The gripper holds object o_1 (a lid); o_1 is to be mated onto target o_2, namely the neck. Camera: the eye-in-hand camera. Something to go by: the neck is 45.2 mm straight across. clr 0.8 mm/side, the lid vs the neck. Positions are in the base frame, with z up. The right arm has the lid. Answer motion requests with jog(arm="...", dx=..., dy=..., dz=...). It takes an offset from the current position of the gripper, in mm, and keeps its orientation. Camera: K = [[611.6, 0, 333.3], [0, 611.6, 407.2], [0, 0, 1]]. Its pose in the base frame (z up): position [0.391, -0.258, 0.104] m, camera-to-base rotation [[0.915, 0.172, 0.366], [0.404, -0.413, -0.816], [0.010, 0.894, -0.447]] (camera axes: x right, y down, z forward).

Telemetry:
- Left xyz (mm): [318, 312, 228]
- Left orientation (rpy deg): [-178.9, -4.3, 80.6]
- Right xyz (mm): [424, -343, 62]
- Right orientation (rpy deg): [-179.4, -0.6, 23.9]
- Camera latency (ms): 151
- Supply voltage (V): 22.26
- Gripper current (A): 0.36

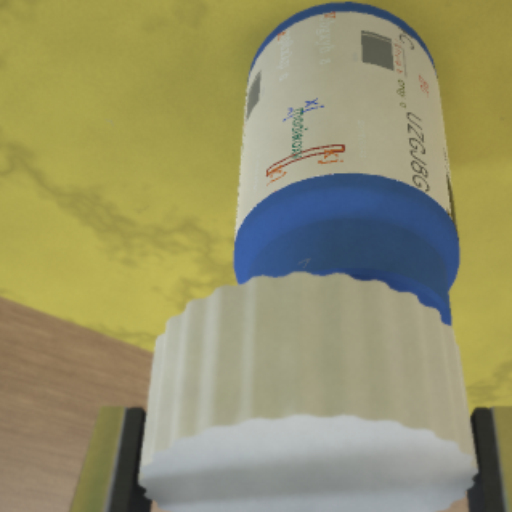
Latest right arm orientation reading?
[-179.4, -0.6, 23.9]
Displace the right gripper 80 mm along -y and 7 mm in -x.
jog(arm="right", dx=-7, dy=-80, dz=0)
